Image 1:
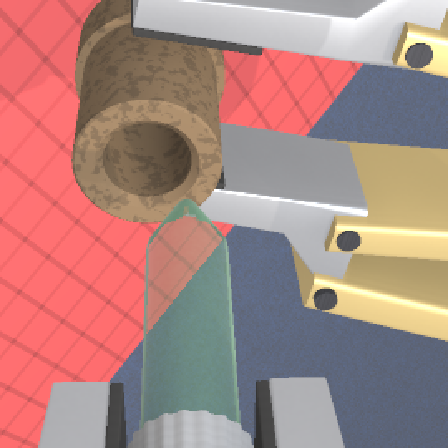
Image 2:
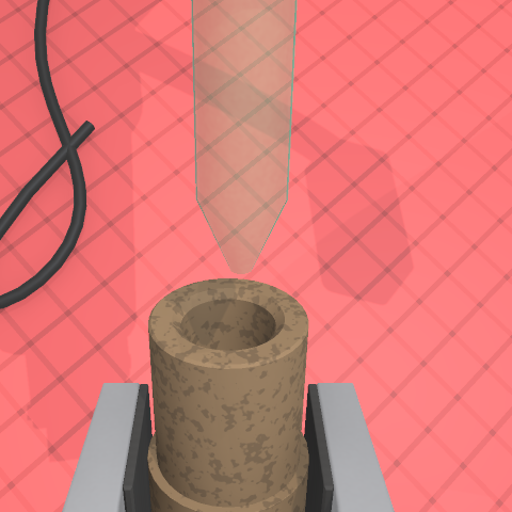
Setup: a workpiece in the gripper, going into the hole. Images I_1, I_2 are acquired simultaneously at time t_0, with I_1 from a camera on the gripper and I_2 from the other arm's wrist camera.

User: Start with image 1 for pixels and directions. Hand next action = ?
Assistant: Shift the workpiece 6 mm to the left. Then guide it straight in.
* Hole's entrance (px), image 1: (147,165)
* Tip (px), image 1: (186,206)
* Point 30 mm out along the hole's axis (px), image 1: (142,294)
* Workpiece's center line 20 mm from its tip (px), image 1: (188,298)
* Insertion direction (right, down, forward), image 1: [-0.01, -0.58, 0.81]
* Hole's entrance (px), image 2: (228,317)
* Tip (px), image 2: (241,268)
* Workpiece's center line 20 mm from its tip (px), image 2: (242,119)
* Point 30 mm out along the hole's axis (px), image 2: (228,116)
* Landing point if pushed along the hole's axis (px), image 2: (240,340)
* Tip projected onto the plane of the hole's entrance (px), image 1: (185,162)
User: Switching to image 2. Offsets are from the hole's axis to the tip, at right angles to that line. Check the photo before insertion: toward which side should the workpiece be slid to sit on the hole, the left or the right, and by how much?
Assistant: The left, 2 mm
